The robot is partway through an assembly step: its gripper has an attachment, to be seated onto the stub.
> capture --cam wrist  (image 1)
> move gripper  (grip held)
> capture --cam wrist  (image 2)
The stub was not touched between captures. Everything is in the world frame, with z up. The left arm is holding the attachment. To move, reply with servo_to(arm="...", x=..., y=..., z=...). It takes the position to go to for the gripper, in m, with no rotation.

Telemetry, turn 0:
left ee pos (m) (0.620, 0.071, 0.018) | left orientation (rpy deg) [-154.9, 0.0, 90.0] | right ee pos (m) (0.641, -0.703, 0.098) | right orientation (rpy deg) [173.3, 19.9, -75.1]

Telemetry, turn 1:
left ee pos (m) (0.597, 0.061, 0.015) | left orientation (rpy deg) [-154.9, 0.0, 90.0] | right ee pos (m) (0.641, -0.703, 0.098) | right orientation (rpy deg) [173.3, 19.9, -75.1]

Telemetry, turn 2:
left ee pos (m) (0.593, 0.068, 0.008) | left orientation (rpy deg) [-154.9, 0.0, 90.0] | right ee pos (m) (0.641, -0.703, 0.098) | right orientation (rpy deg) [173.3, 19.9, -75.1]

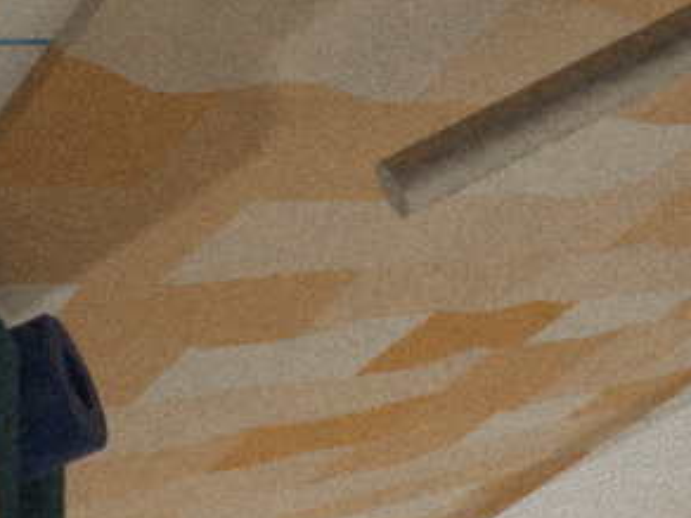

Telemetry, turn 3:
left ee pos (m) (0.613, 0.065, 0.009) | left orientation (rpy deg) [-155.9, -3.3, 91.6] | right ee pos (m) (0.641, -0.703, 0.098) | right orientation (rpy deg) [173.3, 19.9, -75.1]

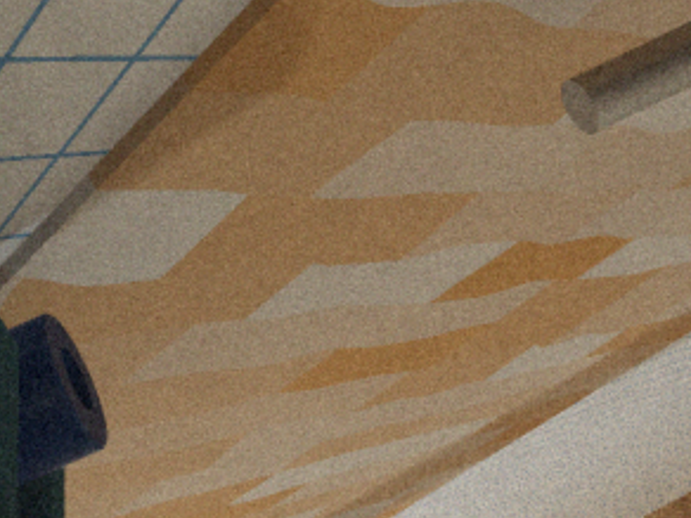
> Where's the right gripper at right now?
(0.641, -0.703, 0.098)
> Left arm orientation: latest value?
[-155.9, -3.3, 91.6]
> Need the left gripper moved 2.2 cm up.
servo_to(arm="left", x=0.613, y=0.065, z=0.031)
